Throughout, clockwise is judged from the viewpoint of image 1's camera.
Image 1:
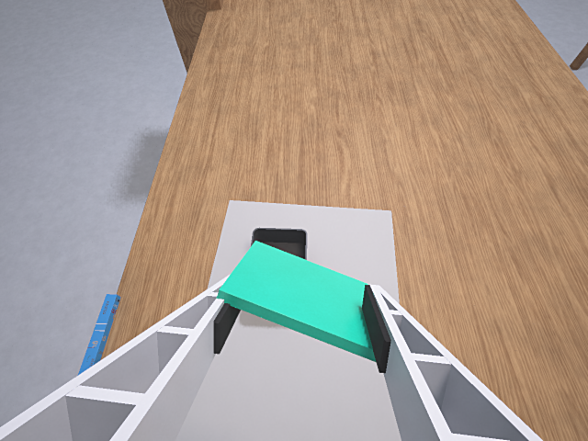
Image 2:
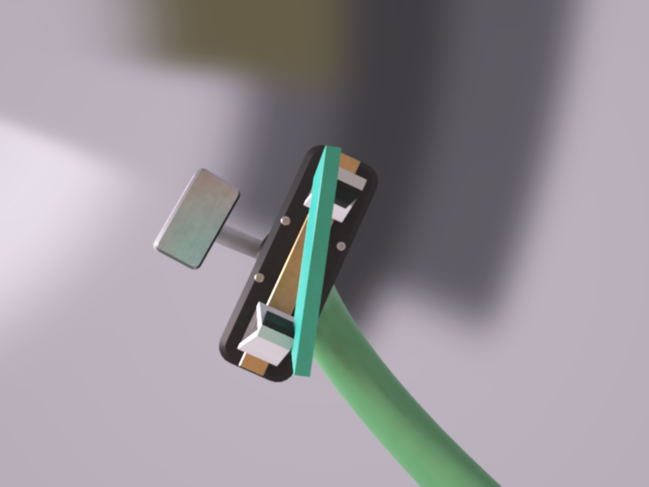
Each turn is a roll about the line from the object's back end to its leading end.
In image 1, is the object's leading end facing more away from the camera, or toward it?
Away
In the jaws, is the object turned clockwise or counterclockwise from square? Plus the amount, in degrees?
Clockwise, 16.6 degrees
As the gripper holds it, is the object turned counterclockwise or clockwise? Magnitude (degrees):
Clockwise, 16.6 degrees
